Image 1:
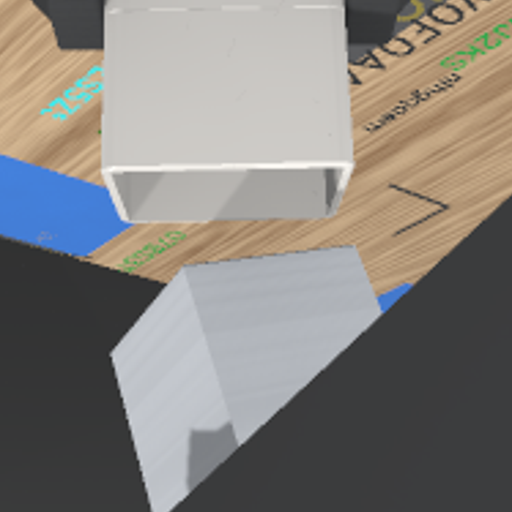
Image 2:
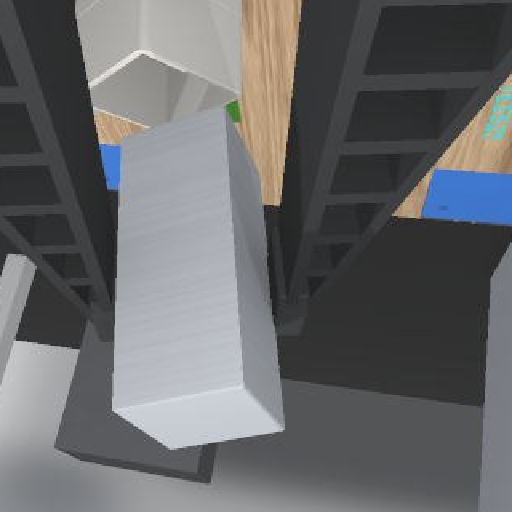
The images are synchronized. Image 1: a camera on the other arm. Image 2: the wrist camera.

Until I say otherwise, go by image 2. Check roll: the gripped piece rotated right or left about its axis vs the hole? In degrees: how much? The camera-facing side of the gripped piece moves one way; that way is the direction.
Right, 27°
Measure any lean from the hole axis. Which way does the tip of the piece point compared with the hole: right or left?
Left
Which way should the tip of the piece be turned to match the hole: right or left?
Right
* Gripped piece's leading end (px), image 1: (230, 297)
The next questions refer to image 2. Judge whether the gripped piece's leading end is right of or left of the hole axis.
Right
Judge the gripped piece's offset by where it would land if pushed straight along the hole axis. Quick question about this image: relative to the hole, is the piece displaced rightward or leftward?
It's displaced rightward.
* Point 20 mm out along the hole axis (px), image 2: (153, 176)
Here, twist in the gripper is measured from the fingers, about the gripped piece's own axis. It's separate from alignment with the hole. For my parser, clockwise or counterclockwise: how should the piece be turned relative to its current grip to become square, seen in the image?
clockwise
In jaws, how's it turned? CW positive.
-21°
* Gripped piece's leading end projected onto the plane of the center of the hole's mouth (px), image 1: (229, 216)
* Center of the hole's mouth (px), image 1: (228, 196)
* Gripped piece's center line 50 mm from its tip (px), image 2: (199, 333)
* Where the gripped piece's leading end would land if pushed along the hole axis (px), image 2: (193, 113)
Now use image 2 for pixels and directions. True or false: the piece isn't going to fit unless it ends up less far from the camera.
True
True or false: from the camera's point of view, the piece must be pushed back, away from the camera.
False
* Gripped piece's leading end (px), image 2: (193, 155)
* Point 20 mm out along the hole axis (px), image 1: (231, 354)
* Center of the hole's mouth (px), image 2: (155, 98)
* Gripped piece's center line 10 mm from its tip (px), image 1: (253, 367)
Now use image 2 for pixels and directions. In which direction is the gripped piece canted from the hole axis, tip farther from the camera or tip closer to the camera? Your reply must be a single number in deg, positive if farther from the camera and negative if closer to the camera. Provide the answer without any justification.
20
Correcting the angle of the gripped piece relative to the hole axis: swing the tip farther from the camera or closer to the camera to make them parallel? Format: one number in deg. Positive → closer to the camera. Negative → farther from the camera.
20
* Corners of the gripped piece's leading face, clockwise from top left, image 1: (182, 263), (354, 243), (270, 325), (110, 350)
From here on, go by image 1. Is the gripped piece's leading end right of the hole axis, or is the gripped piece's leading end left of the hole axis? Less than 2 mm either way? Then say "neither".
neither
